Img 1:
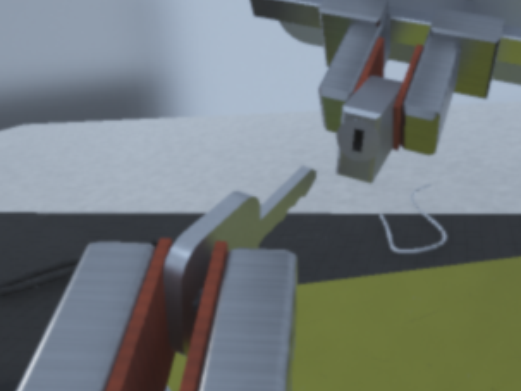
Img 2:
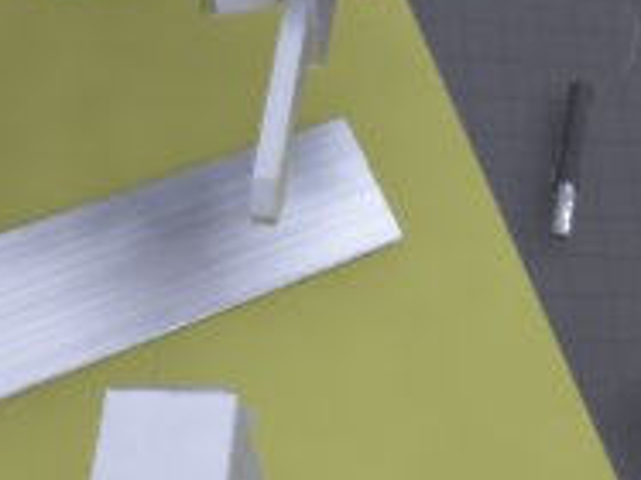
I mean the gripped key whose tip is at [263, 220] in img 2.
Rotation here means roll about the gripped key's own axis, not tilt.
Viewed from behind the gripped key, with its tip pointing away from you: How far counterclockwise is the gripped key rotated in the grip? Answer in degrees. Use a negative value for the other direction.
-2
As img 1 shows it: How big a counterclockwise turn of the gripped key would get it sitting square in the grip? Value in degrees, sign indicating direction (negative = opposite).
2
